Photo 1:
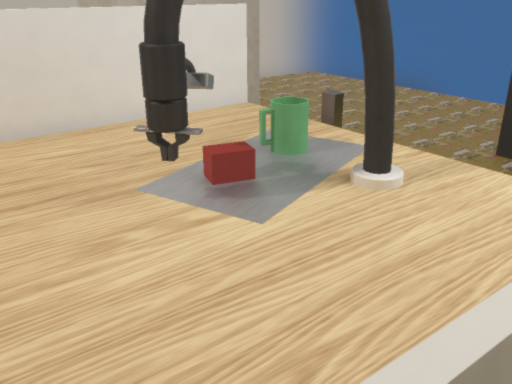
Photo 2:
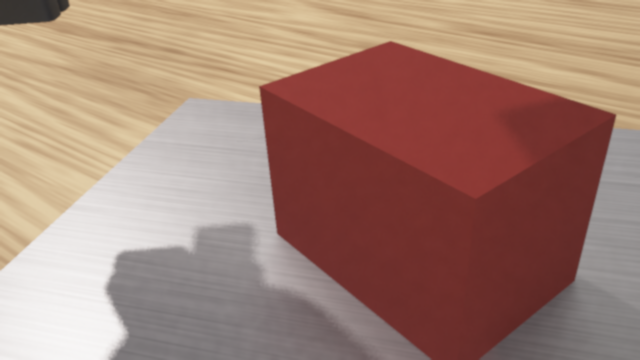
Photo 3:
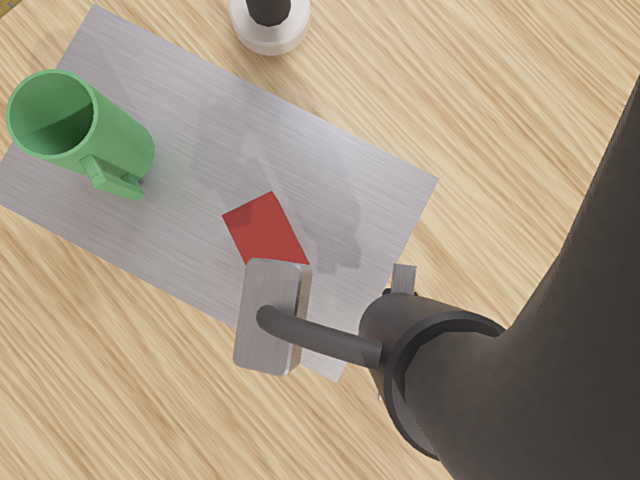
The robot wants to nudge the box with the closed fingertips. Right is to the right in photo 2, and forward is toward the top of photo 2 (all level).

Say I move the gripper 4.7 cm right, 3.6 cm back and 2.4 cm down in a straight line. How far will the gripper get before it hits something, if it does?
All the way
